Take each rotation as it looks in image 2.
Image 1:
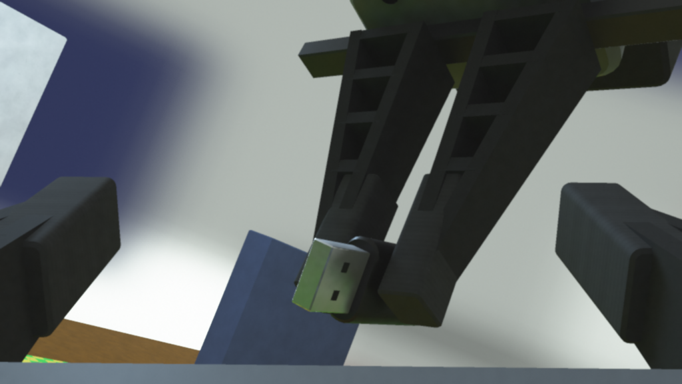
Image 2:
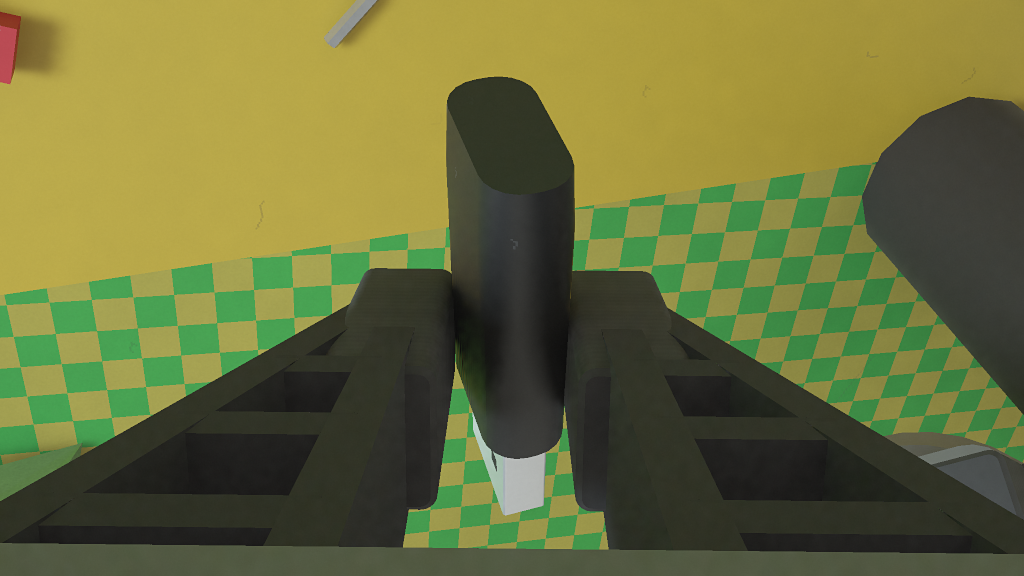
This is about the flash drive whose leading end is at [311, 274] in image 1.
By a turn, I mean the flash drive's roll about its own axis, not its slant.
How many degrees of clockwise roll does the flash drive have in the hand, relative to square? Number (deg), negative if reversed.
-17
